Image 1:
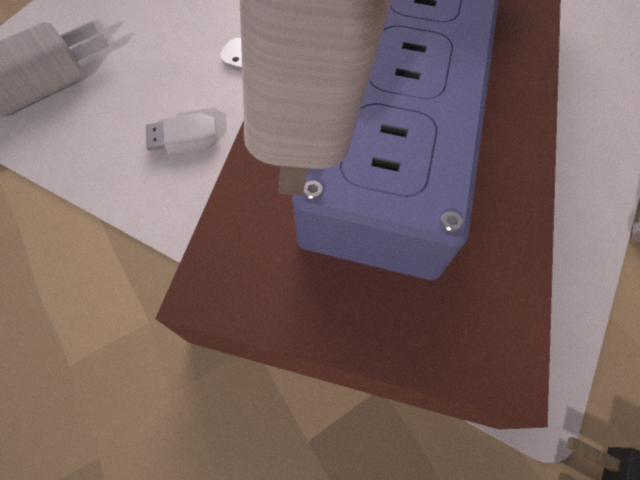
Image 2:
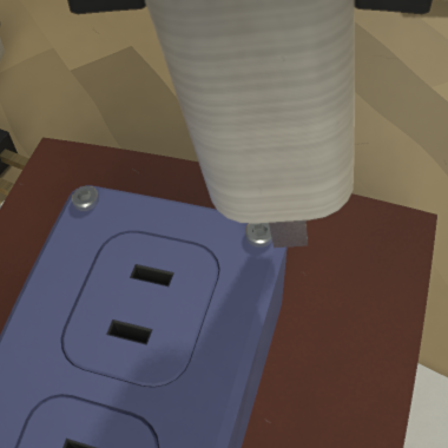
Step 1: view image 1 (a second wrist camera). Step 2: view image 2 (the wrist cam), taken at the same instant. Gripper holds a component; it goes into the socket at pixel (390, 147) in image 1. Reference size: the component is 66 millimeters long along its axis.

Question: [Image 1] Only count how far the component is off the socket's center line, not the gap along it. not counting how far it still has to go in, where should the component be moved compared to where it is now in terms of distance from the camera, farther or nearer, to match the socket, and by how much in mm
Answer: farther, 17.0 mm

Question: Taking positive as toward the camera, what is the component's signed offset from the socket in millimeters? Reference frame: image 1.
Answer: +17.0 mm

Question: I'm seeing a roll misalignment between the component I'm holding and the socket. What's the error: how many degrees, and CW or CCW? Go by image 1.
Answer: 15° CCW

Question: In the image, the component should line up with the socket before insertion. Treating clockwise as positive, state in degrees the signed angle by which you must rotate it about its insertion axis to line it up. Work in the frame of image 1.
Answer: +15°

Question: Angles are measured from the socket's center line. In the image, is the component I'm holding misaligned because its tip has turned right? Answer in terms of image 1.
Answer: No

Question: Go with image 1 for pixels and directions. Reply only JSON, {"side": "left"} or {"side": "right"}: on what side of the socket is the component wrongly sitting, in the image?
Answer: {"side": "left"}

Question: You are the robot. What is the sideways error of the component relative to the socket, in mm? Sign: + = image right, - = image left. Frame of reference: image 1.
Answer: -26.7 mm

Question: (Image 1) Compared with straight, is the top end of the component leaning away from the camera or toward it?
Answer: Away

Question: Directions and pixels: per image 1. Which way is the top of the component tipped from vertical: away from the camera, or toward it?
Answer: away
